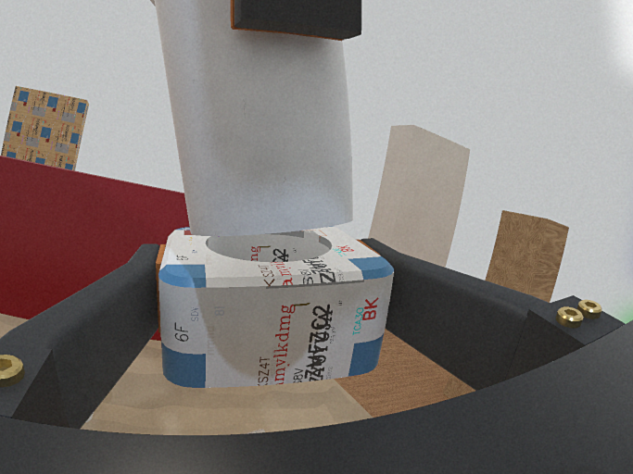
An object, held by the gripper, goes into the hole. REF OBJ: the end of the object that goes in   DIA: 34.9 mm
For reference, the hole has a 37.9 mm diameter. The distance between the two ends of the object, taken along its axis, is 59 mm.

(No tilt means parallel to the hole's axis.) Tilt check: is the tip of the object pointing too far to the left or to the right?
right
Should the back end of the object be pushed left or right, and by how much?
Right, 6°
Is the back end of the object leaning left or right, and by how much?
Left, 6°
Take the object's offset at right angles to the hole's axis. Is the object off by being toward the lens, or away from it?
Toward the lens, 30.7 mm.
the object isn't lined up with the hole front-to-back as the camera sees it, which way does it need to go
back, away from the camera
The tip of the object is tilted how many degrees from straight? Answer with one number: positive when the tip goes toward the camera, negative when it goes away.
+9°
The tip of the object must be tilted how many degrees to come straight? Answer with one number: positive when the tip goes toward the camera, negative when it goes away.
-9°
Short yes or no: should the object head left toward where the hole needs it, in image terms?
Yes
